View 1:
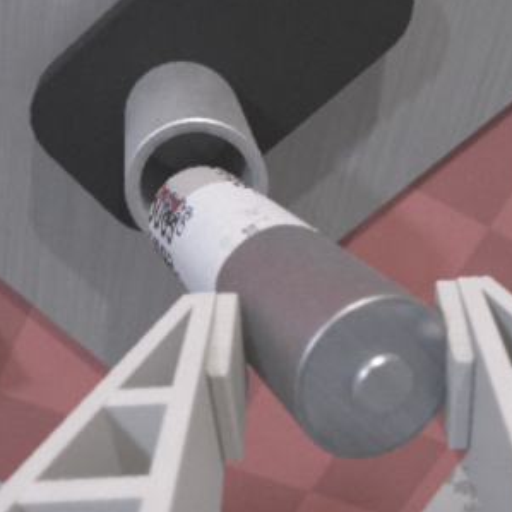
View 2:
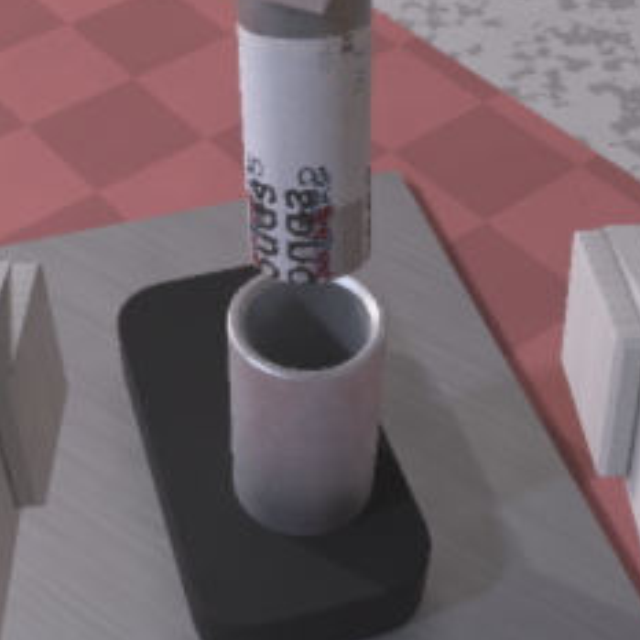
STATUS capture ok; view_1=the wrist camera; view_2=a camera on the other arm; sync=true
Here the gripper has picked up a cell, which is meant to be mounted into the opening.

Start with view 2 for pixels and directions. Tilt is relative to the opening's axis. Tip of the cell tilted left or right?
Right

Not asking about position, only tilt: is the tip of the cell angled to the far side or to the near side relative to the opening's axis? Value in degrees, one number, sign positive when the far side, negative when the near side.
-14
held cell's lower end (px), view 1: (202, 221)
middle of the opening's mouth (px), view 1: (197, 189)
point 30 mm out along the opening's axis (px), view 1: (212, 260)
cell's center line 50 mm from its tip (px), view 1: (320, 328)
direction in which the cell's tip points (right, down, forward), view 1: [-0.39, -0.37, 0.84]
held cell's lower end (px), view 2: (309, 253)
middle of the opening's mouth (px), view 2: (308, 317)
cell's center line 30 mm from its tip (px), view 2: (305, 66)
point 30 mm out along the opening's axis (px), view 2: (312, 173)
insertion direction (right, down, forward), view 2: [0.00, 0.68, 0.73]
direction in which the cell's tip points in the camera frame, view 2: [0.04, 0.84, 0.54]
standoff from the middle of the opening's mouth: 14.5 mm
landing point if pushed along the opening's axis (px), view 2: (307, 319)
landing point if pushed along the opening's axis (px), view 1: (196, 189)

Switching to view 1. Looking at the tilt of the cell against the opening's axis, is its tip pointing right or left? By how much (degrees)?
left, 13°

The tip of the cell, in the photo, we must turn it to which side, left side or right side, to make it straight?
right
